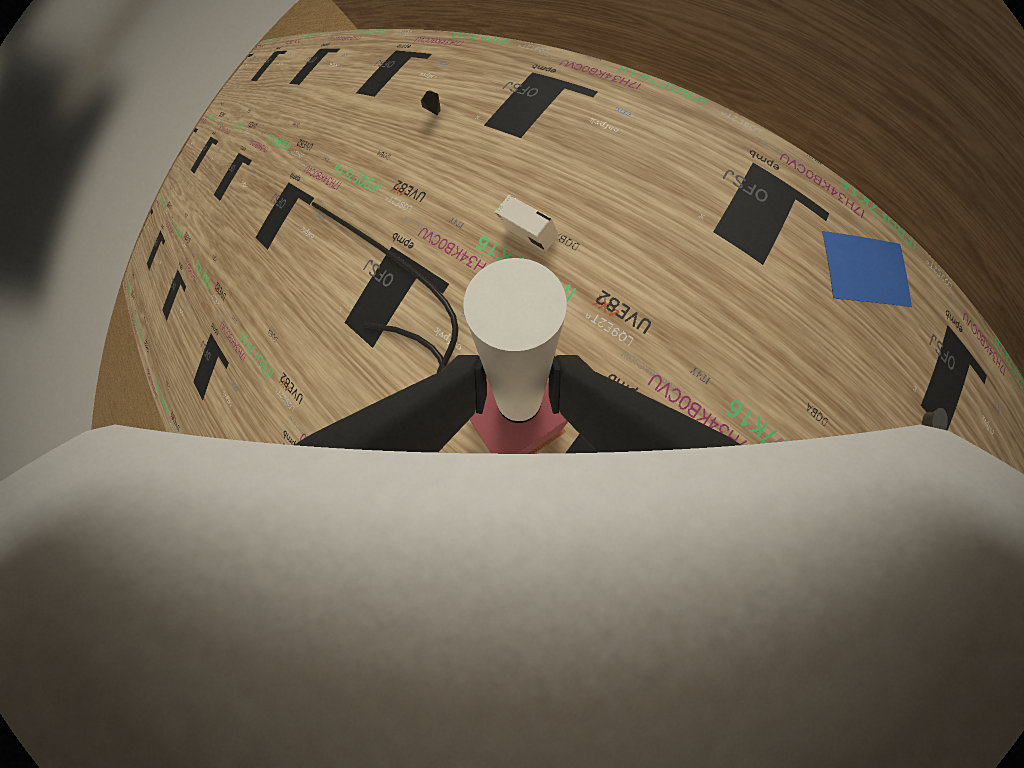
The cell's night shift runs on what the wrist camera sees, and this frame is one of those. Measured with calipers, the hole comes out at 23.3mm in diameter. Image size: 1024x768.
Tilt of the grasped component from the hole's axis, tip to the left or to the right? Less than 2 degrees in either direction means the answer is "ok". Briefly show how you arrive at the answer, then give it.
Tip at (519, 398)
50 mm back along its center line: (518, 374)
If it were straight, that would be at (516, 372)
The difference has a component of 1.2 px to the right
At about 2.61 px/mm, that's 1.2 / 2.61 = 0.5 mm
Its rear end leans asin(0.5 / 50) = 1° that way, so its tip points to the left
Answer: ok

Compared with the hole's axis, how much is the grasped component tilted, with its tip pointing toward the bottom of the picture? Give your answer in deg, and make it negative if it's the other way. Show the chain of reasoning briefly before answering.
Tip at (519, 398)
50 mm back along its center line: (518, 374)
If it were straight, that would be at (516, 372)
The difference has a component of 2.1 px toward the bottom of the picture
At about 2.52 px/mm, that's 2.1 / 2.52 = 0.8 mm
Its rear end leans asin(0.8 / 50) = 1° that way, so its tip points toward the top of the picture
Answer: -1

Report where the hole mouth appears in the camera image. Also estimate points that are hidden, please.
(519, 401)

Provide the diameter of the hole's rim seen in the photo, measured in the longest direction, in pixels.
44 px

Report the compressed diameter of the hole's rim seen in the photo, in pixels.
43 px

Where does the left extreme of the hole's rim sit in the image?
(497, 401)

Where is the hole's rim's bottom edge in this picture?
(519, 423)

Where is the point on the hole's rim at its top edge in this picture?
(519, 379)

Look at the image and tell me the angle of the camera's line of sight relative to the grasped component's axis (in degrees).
11 degrees

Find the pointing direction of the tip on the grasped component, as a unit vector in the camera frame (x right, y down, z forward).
[0.01, 0.23, 0.97]

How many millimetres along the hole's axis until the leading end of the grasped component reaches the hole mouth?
Unclear when looking along the axis: probably 0 to 21 mm. A look from the side would settle it.

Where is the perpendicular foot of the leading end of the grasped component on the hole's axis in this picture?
(519, 398)

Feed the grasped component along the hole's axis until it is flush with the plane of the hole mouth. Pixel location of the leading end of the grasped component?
(519, 401)
